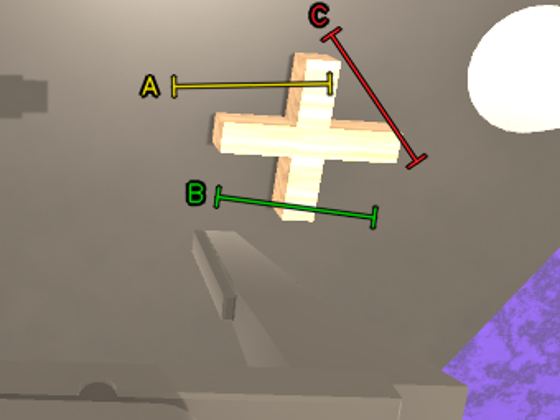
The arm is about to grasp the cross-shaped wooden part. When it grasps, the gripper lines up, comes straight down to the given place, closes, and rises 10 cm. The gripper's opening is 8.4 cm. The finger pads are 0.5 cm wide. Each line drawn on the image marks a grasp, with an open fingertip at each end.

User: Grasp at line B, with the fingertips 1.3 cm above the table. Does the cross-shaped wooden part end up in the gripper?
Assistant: Yes
